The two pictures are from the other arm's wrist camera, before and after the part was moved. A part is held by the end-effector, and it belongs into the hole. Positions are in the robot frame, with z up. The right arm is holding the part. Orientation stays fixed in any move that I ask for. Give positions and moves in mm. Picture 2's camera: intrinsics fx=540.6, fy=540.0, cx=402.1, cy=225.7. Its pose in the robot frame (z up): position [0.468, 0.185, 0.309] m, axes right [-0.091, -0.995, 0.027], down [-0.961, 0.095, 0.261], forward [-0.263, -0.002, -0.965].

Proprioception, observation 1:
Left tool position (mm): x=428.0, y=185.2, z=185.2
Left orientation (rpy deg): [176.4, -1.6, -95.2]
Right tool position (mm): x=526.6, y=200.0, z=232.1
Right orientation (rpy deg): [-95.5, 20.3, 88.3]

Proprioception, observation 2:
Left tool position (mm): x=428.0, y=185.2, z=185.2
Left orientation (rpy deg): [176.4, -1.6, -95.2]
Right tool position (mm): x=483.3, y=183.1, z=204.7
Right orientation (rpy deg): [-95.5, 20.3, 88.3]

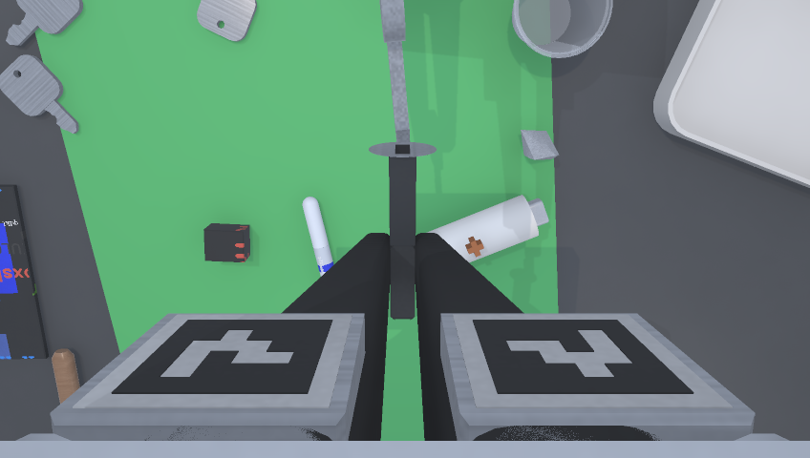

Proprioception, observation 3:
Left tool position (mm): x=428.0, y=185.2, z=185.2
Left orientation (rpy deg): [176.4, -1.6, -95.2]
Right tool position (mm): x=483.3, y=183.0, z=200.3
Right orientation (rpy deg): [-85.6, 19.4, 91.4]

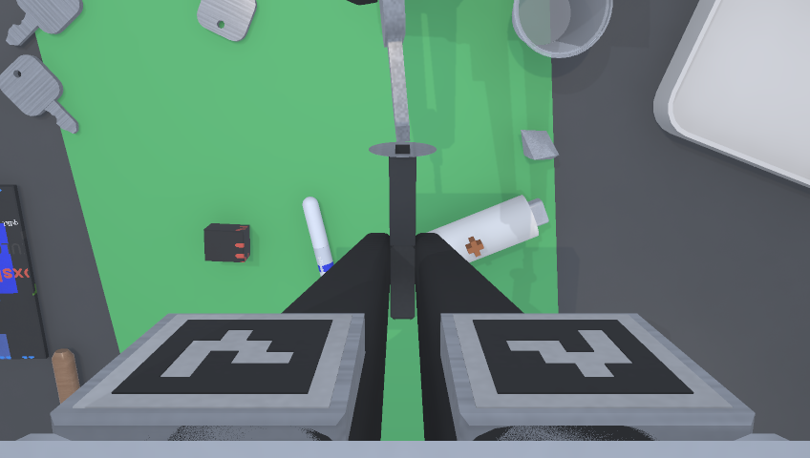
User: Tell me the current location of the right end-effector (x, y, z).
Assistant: x=483.3, y=183.0, z=200.3

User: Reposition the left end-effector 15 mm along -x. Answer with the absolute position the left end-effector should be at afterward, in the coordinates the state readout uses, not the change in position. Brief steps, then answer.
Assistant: Now at x=428.0, y=185.2, z=185.2
Move by x=-15.0, y=0.0, z=0.0
x: 428.0 - 15.0 = 413.0
y: 185.2 + 0.0 = 185.2
z: 185.2 + 0.0 = 185.2
Answer: x=413.0, y=185.2, z=185.2

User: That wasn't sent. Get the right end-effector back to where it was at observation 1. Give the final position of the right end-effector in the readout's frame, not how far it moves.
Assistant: x=526.6, y=200.0, z=232.1
